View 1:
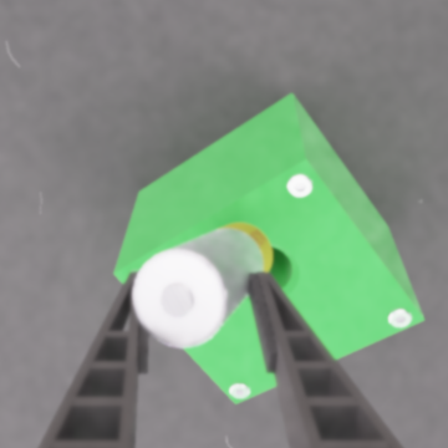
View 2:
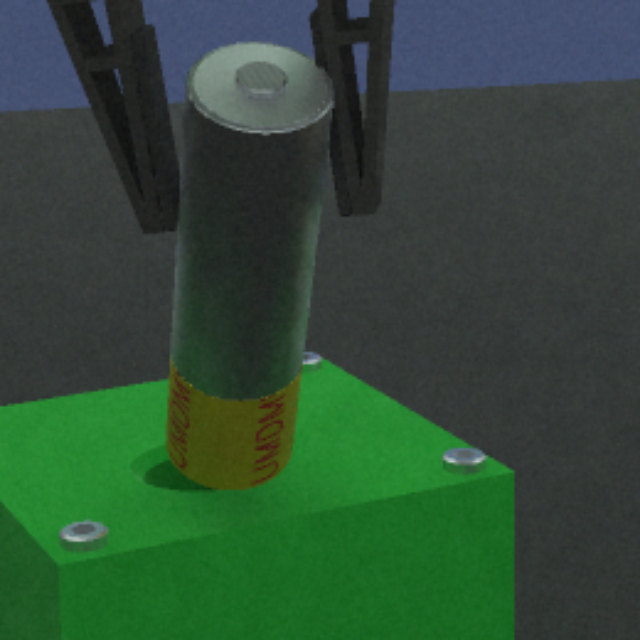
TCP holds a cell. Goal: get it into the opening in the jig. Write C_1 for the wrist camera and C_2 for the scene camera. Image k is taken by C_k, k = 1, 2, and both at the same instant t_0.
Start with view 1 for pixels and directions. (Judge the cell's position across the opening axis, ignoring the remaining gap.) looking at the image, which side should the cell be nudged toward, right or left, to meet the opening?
right

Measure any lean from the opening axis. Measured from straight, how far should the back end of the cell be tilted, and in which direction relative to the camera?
27.4°, away from the camera

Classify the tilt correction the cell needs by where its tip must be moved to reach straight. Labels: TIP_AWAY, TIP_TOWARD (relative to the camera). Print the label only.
TIP_TOWARD

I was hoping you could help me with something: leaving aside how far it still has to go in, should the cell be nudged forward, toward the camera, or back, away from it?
back

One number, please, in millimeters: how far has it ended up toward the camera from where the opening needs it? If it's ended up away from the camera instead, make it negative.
+12.9 mm

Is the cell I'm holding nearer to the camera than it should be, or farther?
It's nearer than it should be.

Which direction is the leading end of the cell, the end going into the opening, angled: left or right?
right
